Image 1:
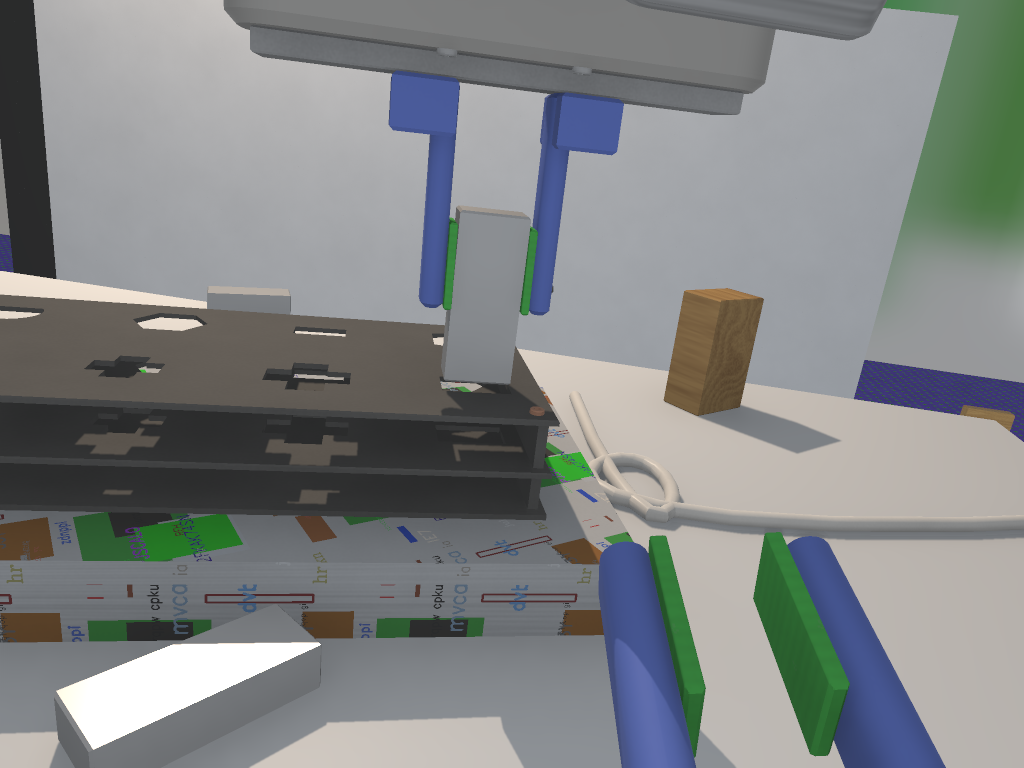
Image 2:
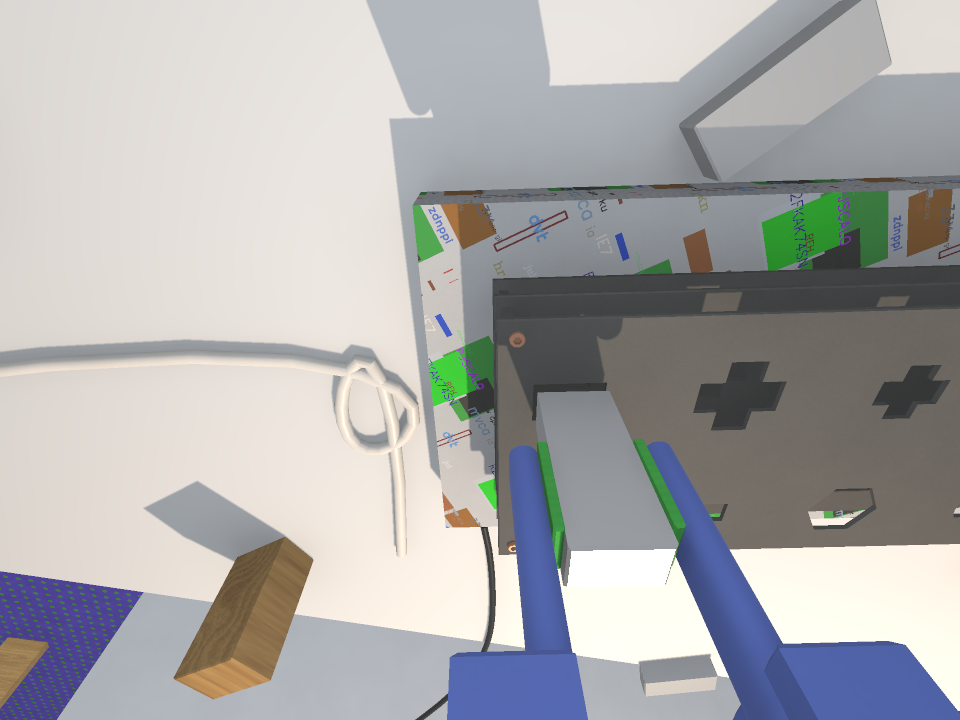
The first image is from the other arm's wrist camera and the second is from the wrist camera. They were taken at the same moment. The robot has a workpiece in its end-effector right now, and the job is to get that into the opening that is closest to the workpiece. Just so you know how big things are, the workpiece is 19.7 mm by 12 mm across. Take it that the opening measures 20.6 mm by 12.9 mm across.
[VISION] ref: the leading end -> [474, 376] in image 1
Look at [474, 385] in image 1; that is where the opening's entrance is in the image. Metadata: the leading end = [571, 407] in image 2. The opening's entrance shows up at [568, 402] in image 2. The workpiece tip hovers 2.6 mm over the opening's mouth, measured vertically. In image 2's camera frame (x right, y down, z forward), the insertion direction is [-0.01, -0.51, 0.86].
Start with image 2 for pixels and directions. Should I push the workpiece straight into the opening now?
Yes. It's lined up and straight, so slide it straight in.
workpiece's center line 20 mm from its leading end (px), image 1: [482, 312]
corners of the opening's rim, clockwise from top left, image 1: [439, 376], [505, 380], [511, 394], [442, 390]
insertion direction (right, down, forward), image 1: [-0.12, 0.94, 0.32]
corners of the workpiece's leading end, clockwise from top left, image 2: [539, 392], [606, 391], [601, 421], [537, 423]
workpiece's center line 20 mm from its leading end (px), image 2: [586, 457]
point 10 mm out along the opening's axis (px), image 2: [575, 424]
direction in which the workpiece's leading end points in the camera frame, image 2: [0.00, -0.51, 0.86]
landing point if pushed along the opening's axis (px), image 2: [569, 402]
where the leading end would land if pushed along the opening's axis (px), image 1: [474, 385]
